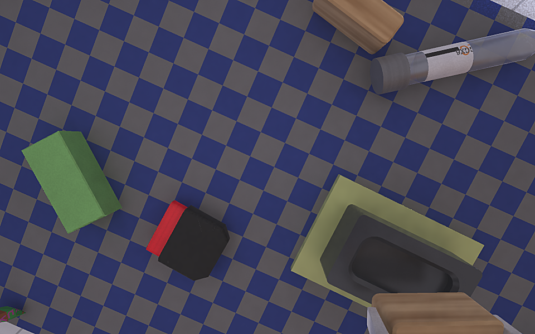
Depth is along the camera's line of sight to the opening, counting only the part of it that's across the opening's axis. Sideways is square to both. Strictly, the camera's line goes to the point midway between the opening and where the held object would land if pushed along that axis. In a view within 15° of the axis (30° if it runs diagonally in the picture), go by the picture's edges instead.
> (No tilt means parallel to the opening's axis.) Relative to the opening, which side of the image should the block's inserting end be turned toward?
Right
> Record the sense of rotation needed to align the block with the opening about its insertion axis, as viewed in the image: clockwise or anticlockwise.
clockwise
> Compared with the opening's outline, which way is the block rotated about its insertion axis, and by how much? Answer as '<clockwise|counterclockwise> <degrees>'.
counterclockwise 25
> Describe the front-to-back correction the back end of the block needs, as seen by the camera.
Leaning toward the camera
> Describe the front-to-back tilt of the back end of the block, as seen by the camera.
Leaning away from the camera
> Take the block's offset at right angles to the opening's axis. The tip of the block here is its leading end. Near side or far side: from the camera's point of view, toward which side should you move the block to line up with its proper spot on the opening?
Near side
